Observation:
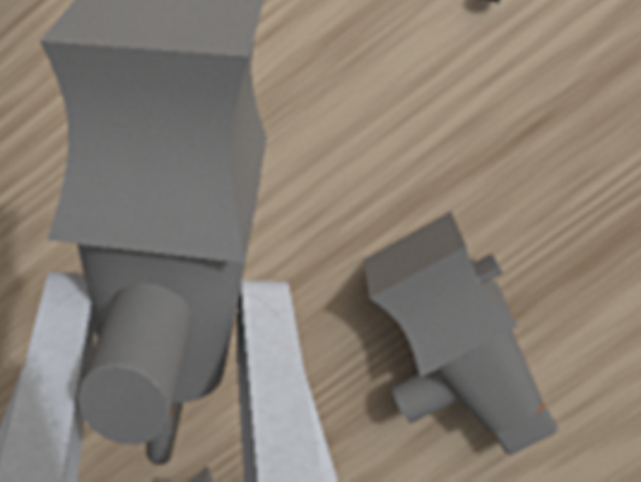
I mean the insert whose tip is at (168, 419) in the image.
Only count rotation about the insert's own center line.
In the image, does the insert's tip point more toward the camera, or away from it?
away

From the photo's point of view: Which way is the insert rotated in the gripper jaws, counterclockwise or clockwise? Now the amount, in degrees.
clockwise, 9°
